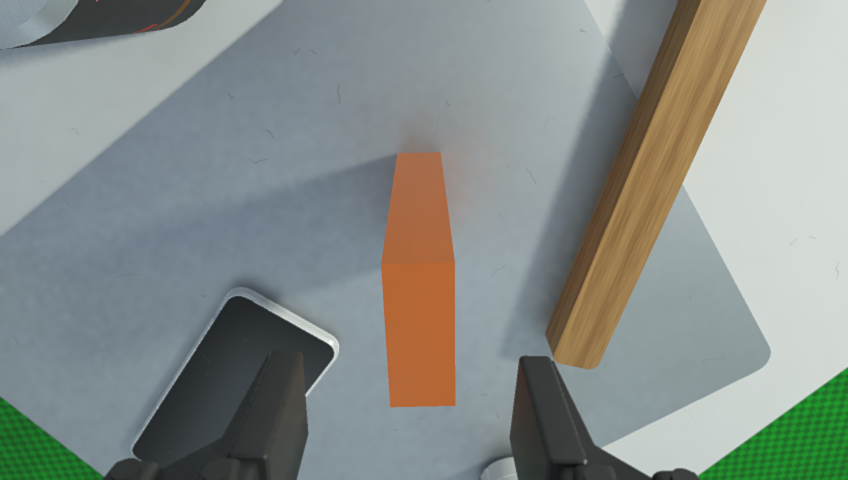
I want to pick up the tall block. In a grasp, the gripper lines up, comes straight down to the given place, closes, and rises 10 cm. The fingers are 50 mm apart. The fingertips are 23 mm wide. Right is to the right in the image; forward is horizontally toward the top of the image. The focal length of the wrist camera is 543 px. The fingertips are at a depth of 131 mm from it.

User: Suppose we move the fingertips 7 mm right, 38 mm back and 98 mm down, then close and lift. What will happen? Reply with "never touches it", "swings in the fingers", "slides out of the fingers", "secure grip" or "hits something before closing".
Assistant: secure grip

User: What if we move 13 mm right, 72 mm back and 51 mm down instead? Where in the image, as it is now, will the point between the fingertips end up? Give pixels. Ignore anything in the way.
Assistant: (448, 458)

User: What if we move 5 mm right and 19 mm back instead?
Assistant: (432, 455)

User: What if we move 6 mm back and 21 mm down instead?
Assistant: (411, 361)

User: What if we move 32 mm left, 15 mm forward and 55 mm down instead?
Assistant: (314, 245)

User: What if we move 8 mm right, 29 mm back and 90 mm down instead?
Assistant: (434, 306)

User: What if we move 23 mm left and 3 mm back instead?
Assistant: (315, 407)

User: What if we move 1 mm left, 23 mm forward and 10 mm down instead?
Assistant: (405, 291)

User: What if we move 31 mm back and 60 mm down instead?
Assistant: (414, 353)
